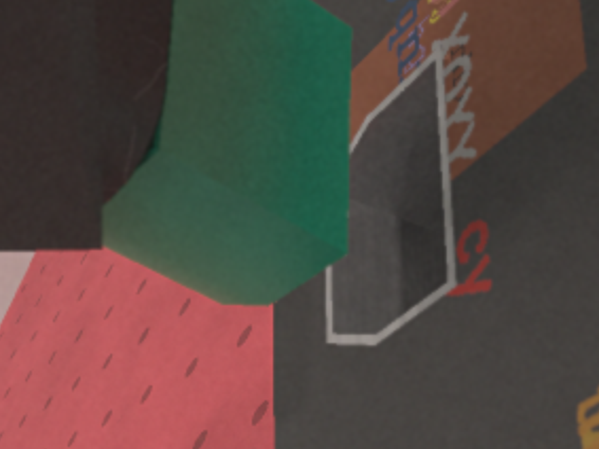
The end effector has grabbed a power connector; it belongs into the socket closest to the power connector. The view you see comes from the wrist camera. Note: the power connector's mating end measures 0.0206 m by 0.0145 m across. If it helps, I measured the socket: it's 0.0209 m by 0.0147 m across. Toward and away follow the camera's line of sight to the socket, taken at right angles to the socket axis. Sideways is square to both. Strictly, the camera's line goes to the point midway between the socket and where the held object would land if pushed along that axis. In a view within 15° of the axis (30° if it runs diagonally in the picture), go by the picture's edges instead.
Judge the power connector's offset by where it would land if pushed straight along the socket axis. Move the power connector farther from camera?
Yes
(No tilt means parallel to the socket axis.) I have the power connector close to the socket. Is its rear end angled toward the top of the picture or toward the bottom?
Top
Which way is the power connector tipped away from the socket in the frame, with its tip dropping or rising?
dropping
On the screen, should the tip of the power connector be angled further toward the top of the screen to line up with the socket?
Yes
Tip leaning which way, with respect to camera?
Away from the camera.
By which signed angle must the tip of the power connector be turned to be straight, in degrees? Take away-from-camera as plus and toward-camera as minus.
-4°
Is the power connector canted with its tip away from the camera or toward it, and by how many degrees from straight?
Tip away from the camera, 4°
